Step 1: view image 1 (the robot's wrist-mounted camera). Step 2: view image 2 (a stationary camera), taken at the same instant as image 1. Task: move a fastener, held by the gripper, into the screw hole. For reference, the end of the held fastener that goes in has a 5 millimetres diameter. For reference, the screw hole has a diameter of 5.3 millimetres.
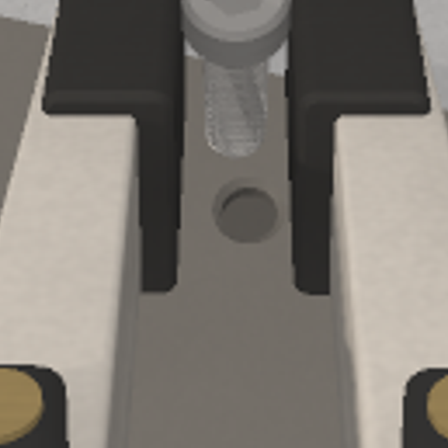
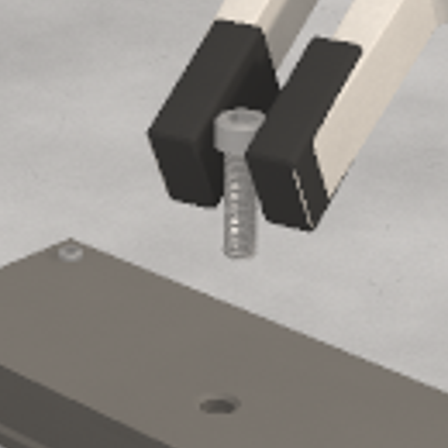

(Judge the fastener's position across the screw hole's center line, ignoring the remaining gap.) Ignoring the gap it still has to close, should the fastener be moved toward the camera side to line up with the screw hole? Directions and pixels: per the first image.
No
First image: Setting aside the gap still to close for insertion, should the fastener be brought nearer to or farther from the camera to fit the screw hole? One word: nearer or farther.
farther
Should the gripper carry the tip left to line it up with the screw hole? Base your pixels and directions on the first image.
no
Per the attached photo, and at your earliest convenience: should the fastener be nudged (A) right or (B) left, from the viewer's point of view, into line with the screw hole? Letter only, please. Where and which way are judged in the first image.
A
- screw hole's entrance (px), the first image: (249, 209)
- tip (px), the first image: (235, 131)
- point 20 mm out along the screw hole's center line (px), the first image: (251, 111)
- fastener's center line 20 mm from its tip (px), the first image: (236, 3)
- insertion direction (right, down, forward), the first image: [0.01, 0.48, 0.87]
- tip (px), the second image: (239, 254)
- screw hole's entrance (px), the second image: (217, 403)
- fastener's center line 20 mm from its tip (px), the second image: (242, 129)
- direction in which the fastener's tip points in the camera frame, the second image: [0.07, 0.93, 0.37]
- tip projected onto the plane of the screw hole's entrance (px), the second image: (237, 395)
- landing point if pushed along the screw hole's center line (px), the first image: (235, 247)
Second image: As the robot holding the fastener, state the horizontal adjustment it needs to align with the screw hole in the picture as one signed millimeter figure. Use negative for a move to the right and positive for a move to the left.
+3 mm
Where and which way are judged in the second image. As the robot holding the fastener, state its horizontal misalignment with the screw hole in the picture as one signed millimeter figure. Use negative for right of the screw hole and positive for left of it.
-3 mm
